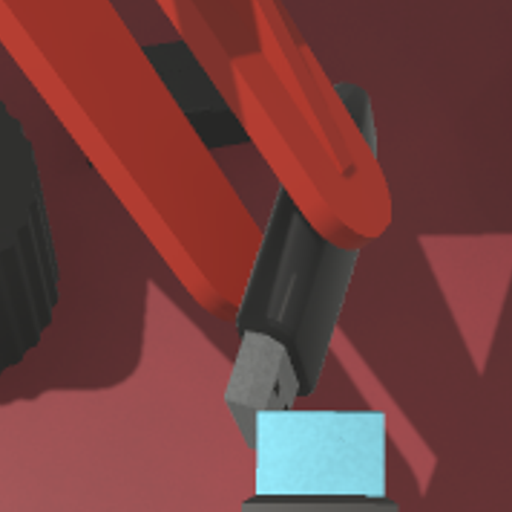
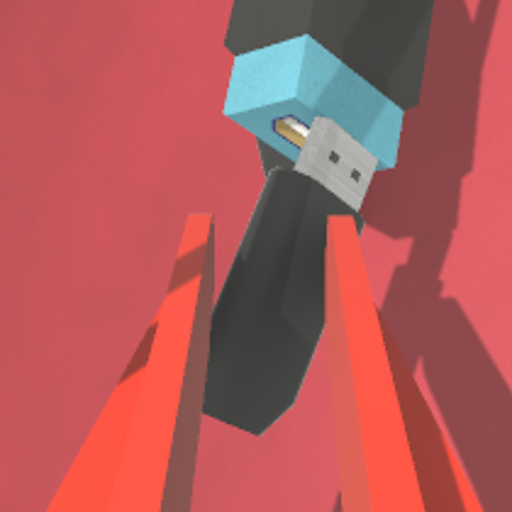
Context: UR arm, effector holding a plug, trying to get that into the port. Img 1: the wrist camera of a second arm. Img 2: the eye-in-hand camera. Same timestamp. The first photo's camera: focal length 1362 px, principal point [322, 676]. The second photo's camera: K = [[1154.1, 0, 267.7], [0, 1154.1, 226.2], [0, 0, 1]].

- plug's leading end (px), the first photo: [253, 428]
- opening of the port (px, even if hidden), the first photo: [320, 447]
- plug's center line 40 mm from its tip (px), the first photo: [347, 139]
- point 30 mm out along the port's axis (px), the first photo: [323, 219]
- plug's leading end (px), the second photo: [343, 136]
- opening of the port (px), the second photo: [310, 142]
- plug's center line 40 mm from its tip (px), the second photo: [238, 399]
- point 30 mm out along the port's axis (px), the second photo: [274, 332]
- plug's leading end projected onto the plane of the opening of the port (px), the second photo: [345, 127]
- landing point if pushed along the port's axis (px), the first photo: [253, 441]
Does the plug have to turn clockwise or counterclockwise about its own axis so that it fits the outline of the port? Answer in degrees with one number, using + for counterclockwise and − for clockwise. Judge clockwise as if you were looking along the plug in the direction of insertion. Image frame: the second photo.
9.4
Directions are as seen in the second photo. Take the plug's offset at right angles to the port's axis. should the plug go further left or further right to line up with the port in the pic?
further left
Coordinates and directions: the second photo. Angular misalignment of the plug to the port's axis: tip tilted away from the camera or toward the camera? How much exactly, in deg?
toward, 11.5°
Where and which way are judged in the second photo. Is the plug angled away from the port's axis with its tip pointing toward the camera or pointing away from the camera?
toward
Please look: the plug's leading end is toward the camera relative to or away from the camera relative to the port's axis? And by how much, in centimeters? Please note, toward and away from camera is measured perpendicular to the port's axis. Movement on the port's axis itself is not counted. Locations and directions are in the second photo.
toward, 0.69 cm
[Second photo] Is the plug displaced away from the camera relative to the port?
No
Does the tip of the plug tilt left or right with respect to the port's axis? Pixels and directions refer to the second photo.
right
